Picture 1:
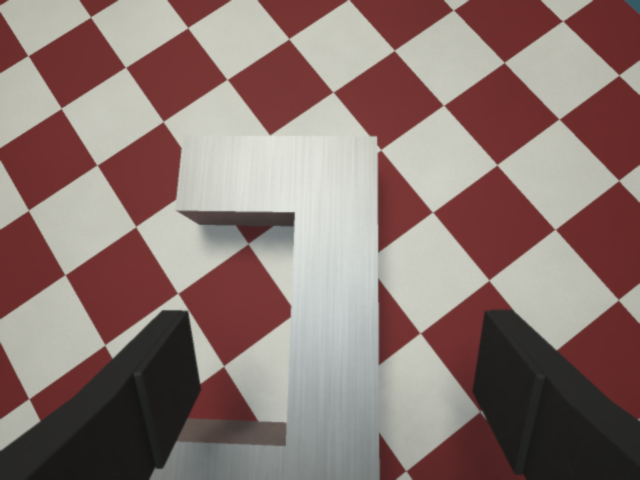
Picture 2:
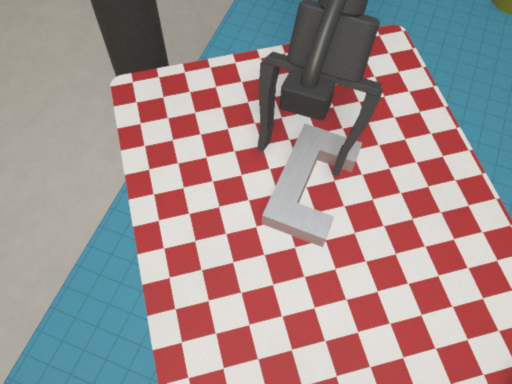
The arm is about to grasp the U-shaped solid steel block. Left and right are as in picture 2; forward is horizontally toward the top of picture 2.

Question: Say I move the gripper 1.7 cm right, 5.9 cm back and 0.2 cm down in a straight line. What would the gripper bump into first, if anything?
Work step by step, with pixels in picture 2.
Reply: Path of the gripper's tip: (299, 158) to (320, 213)
Height above the table: 3.5 cm to 3.2 cm
Nothing is in the way.
Answer: Nothing
